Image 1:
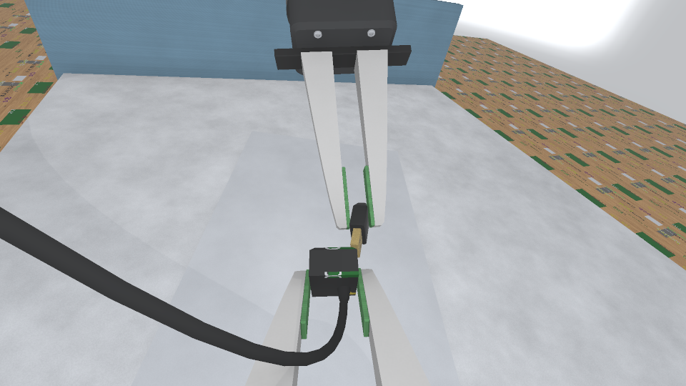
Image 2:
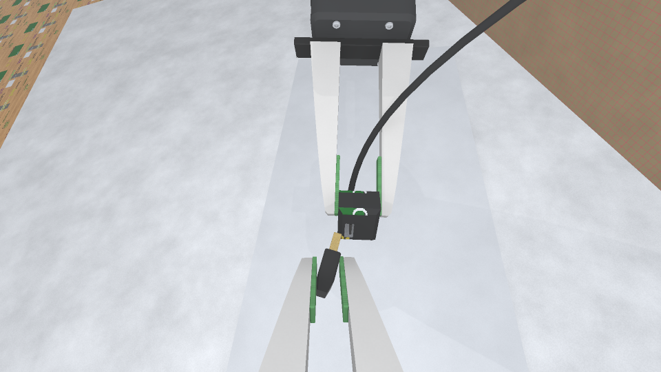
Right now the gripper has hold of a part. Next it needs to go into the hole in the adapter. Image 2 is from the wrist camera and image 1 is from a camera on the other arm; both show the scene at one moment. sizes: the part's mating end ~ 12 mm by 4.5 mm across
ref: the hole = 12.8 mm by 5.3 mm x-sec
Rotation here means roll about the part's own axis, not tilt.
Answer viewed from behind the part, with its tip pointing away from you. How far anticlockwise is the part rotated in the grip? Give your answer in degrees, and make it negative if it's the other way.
-6.8
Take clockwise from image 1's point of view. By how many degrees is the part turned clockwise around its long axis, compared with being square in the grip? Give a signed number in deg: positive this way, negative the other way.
-6.8
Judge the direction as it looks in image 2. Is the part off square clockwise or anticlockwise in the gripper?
clockwise
